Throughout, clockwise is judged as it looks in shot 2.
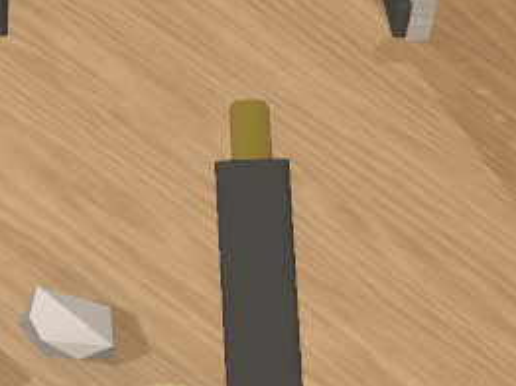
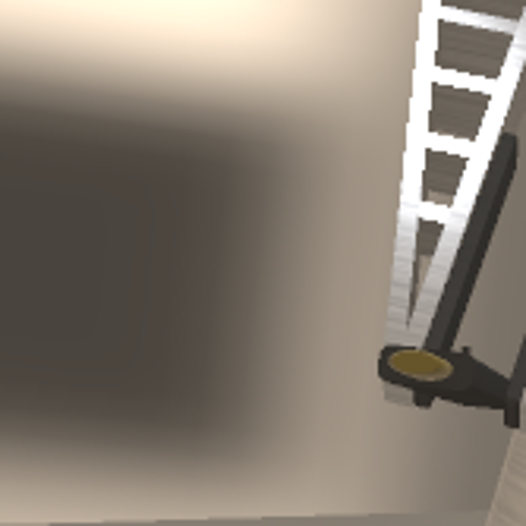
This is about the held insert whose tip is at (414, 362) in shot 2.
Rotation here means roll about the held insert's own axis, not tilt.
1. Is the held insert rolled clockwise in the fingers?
No
